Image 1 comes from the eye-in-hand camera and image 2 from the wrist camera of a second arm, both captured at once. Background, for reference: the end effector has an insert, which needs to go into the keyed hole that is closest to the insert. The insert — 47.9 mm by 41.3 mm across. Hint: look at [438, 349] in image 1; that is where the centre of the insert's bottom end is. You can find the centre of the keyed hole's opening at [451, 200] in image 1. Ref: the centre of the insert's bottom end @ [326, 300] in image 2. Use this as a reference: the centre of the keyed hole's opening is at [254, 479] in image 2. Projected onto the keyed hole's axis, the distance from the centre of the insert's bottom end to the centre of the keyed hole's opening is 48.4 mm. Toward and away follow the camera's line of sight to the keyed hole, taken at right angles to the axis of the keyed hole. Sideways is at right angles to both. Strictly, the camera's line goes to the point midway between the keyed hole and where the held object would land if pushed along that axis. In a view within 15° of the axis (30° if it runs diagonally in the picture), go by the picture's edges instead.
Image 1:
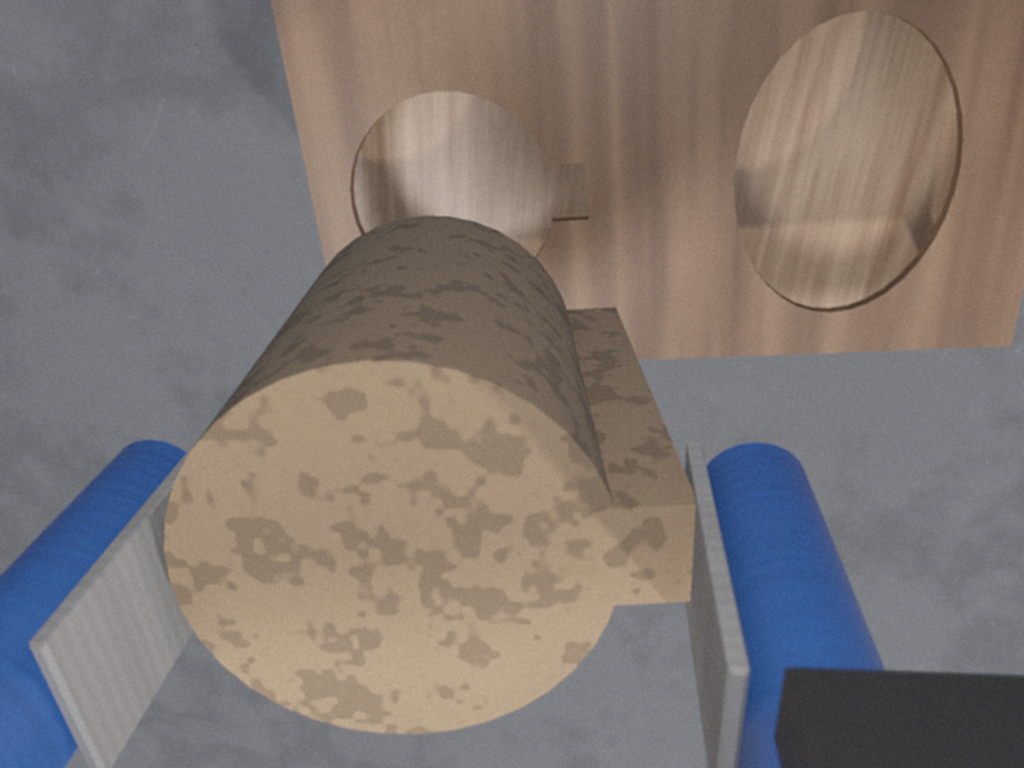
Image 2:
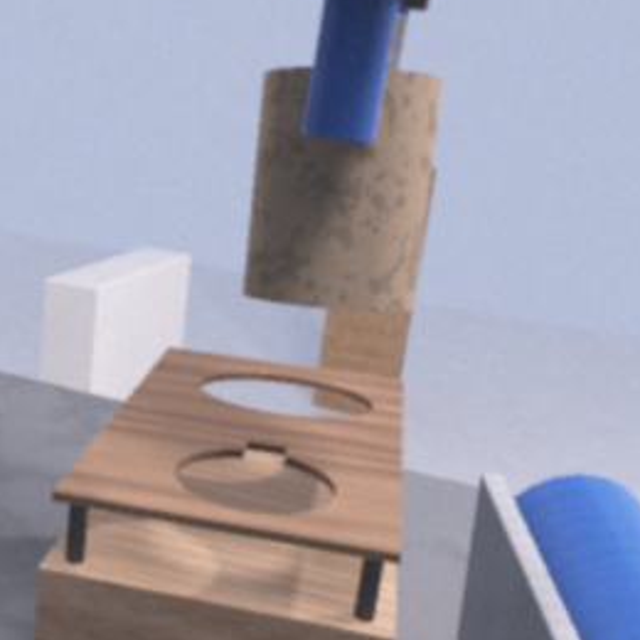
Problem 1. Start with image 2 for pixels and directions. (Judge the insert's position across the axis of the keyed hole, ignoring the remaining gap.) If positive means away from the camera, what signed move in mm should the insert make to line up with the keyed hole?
-4.6 mm
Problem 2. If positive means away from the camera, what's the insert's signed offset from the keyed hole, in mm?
+4.6 mm
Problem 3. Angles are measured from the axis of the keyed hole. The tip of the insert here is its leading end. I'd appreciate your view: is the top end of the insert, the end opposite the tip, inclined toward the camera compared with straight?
No
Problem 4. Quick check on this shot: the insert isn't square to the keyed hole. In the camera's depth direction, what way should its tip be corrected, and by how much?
Away from the camera, 7°
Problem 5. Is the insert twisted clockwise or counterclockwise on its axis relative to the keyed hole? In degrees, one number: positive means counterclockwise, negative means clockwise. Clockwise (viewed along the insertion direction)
-2
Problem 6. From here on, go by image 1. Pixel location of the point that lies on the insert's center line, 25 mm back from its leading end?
[423, 425]
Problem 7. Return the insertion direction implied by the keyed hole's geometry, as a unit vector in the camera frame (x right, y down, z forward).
[0.11, -0.45, 0.88]
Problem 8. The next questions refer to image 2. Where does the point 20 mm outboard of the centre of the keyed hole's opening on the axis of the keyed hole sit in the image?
[263, 407]
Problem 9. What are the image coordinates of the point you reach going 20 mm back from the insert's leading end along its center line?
[335, 219]
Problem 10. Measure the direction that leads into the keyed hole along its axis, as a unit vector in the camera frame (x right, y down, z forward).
[-0.06, 0.94, 0.32]
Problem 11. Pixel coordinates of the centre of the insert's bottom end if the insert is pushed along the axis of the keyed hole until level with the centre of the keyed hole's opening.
[300, 479]
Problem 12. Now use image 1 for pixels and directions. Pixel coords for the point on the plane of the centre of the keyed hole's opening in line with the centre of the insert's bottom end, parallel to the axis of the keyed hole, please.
[482, 253]
